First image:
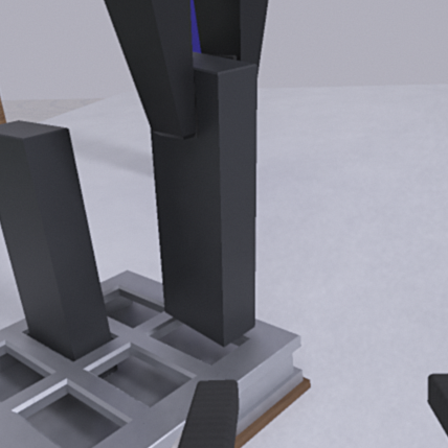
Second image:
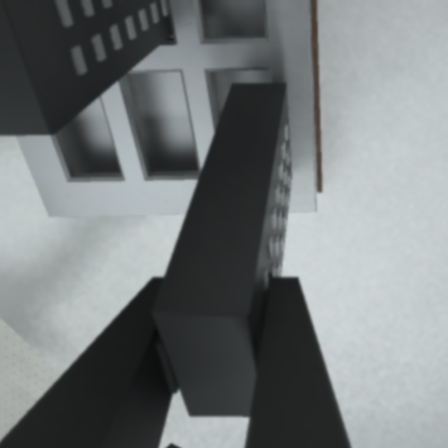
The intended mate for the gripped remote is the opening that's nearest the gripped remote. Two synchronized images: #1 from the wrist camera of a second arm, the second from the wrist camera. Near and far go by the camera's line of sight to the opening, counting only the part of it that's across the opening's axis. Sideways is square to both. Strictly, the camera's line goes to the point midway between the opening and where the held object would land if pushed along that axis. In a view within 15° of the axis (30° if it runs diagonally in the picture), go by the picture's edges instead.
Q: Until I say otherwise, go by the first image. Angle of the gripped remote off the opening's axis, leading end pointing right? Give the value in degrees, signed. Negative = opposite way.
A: -4
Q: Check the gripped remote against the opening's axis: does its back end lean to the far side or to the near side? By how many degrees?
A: near side, 6 degrees
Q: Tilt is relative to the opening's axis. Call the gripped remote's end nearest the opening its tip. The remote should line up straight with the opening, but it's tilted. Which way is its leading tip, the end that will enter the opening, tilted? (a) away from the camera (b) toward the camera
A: a
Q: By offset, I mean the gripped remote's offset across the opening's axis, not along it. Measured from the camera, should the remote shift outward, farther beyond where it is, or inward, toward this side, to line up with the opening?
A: Inward
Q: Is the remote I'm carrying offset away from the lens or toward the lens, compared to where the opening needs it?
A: It's offset away from the lens.
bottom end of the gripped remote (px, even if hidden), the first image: [209, 320]
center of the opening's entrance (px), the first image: [196, 336]
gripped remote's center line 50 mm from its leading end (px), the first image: [205, 215]
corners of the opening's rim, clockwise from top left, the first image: [148, 333], [183, 312], [246, 338], [211, 363]
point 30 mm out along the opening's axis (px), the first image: [187, 272]
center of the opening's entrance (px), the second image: [244, 126]
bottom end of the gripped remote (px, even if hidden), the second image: [264, 132]
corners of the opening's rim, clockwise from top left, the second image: [208, 72], [267, 71], [277, 175], [224, 176]
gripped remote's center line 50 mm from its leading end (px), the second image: [247, 212]
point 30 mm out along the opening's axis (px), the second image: [233, 159]
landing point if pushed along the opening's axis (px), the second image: [265, 128]
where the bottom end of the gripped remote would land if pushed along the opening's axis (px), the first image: [210, 328]
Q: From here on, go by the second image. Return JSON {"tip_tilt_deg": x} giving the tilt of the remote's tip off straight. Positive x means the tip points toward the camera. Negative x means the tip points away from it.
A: {"tip_tilt_deg": 7}
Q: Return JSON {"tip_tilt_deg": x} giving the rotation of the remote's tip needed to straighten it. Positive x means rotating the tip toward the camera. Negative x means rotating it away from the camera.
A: {"tip_tilt_deg": -7}
